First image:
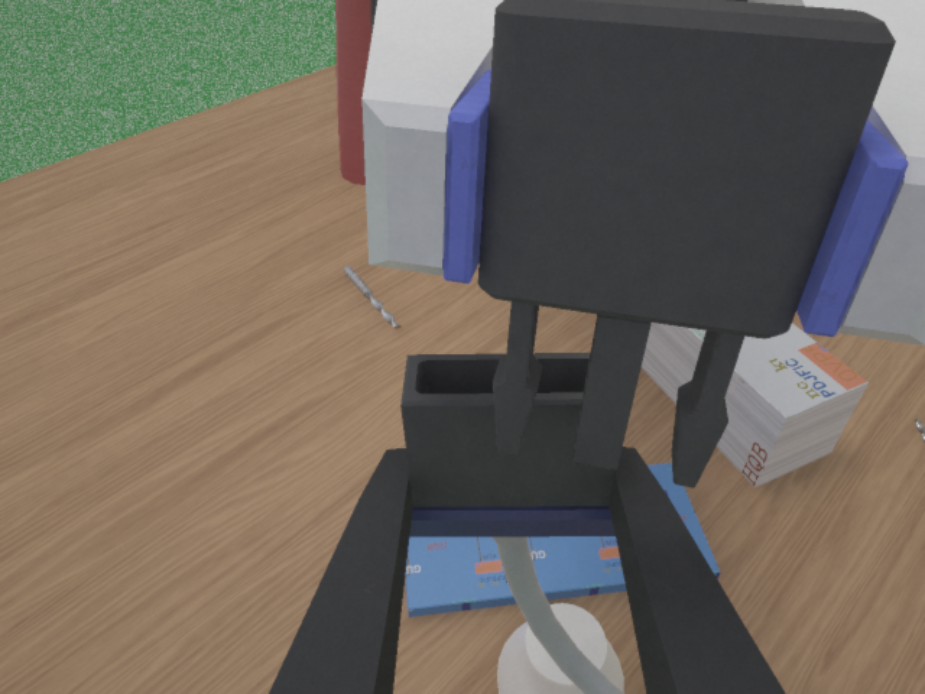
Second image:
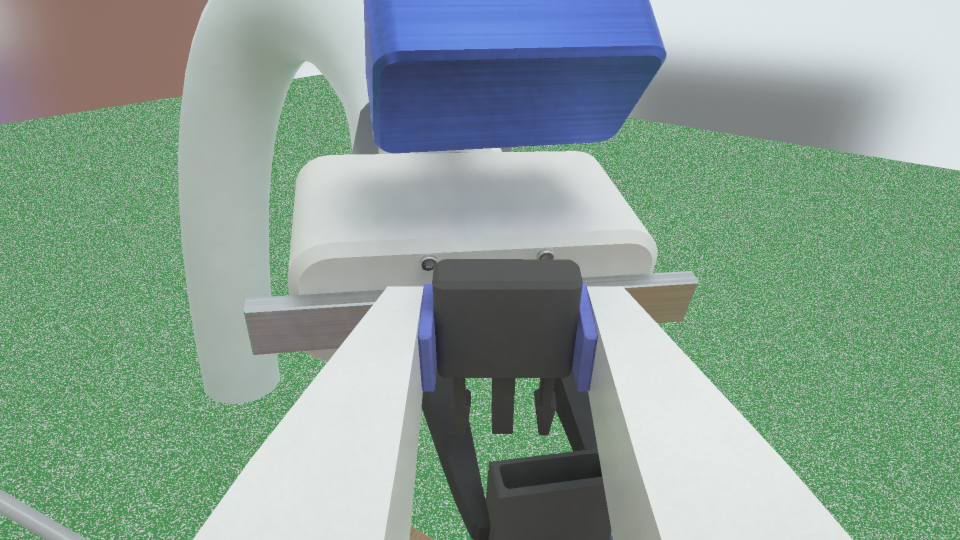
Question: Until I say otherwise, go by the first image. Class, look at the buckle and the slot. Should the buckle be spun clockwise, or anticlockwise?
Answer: anticlockwise

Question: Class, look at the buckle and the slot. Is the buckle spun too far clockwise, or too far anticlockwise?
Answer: clockwise

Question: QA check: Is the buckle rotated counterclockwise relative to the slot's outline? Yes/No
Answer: No

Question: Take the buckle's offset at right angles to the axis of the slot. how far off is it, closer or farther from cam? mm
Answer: closer, 11.6 mm

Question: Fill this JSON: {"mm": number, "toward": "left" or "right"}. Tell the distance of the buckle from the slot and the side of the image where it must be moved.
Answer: {"mm": 9.7, "toward": "left"}

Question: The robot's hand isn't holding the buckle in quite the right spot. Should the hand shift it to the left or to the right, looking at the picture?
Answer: It should shift it to the left.

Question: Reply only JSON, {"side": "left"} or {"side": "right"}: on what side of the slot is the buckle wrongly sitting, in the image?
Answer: {"side": "right"}

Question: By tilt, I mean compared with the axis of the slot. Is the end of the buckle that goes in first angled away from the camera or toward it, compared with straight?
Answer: toward

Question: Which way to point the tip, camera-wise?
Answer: Away from the camera.

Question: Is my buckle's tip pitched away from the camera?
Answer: No.

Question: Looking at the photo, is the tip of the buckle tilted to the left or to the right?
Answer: To the left.

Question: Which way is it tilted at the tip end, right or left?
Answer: left
